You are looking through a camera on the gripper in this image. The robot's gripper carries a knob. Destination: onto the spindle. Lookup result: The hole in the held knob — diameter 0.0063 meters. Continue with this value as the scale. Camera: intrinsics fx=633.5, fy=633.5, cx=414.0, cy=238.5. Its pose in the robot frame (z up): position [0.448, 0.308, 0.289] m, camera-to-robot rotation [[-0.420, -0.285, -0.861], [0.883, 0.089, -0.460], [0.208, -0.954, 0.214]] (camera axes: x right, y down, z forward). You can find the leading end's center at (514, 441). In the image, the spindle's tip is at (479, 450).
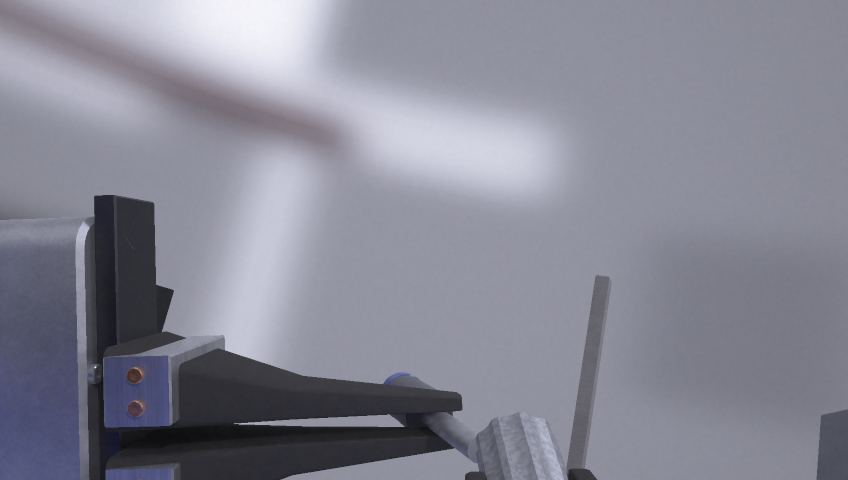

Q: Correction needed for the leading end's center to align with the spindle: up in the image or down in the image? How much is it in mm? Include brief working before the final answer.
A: Leading end at (514, 441), spindle at (479, 450)
Gap along the axis ≈ 17.8 mm
Pushed straight on, it lands at (478, 420)
Its miss has a component of 29.9 px up in the image
Scale that way ≈ 4.49 px/mm
Offset = 29.9 / 4.49 = 6.7 mm
Answer: down, 6.7 mm

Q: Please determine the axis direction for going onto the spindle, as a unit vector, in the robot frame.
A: [-0.70, -0.70, 0.11]

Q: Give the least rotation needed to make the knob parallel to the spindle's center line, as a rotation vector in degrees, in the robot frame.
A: [23, -23, 4]

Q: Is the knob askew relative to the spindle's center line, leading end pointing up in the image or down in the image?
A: up

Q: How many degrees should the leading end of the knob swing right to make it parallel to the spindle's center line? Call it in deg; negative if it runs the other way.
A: -12

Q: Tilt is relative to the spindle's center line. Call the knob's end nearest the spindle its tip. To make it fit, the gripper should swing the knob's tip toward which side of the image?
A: Left

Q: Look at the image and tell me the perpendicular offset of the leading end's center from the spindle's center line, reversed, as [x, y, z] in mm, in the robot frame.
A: [-1.8, 0.9, -6.4]

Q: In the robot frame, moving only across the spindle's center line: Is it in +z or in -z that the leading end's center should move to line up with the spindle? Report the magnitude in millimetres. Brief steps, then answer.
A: Move right ≈ 0.2 mm, along [-0.66, 0.70, 0.25]
Move down in the image ≈ 6.7 mm, along [-0.25, 0.11, -0.96]
z: 0.2 × 0.25 + 6.7 × -0.96 = -6.4 mm
Answer: -z, 6.4 mm
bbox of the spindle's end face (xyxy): [467, 436, 492, 463]
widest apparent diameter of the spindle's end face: 27 px
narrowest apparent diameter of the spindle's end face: 24 px
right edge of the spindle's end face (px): (492, 448)
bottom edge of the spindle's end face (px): (479, 463)
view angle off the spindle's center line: 28 degrees
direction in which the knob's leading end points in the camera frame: [-0.06, -0.47, 0.88]
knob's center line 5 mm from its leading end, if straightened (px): (526, 448)
